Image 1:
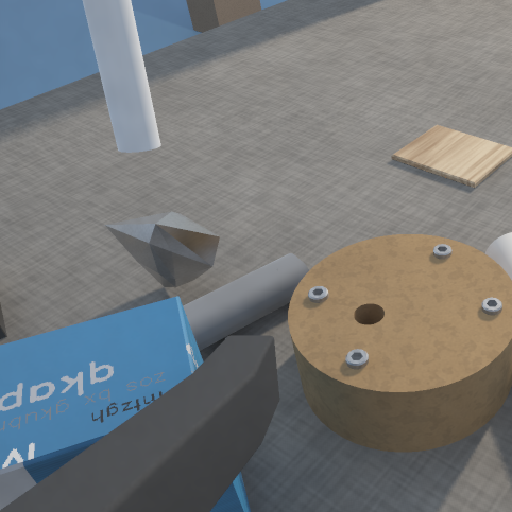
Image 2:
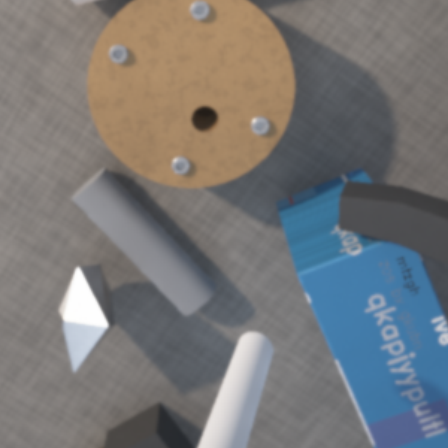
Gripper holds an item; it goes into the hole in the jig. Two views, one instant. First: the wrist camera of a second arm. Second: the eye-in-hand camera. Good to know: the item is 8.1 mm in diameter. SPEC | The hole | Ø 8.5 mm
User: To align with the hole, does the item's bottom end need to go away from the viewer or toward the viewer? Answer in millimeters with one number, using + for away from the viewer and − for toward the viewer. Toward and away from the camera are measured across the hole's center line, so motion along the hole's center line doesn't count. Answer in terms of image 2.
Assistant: -41.5
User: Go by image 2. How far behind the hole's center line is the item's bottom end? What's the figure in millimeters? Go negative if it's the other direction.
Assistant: 41.5
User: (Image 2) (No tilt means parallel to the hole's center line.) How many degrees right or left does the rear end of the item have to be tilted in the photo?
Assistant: 15.3° right.
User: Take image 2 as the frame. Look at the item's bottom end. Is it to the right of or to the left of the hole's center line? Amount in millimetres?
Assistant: 9.2 mm right
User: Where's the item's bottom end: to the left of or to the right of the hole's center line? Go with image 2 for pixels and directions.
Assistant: Right
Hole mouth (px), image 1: [369, 314]
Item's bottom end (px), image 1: [139, 147]
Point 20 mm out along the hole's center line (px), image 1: [362, 257]
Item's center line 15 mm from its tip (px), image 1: [122, 70]
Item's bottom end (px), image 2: [255, 347]
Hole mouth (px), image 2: [205, 119]
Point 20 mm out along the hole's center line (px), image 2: [204, 135]
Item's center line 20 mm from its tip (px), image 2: [236, 405]
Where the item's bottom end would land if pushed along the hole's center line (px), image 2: [242, 240]
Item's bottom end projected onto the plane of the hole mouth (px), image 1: [210, 348]
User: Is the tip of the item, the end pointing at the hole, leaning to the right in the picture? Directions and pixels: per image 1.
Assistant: No
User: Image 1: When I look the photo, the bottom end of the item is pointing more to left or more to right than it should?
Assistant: left
